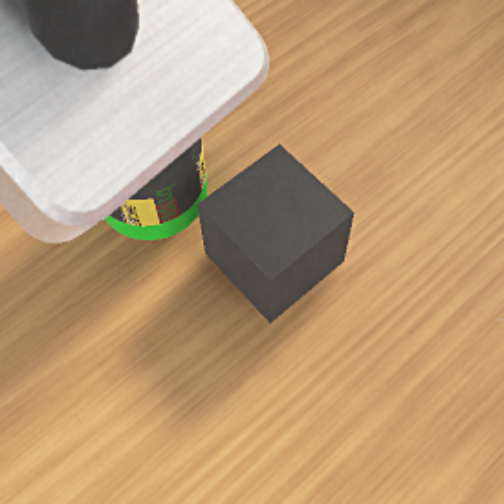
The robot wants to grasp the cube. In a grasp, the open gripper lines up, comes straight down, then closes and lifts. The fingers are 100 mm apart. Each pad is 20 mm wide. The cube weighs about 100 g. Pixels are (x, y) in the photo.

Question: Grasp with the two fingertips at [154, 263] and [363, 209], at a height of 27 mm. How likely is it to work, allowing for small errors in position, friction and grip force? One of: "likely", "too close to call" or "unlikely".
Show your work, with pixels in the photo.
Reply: Way in: clear.
The fingers overlap it by 22 mm from their tips.
Width at the pads: 58 mm
Once gripped, the pads press on it about 15° from head-on.
Weight: about 100 g
Center of mass: [274, 234], 0 mm horizontally from the middle of where it's gripped
The pads can hold that.
Answer: likely
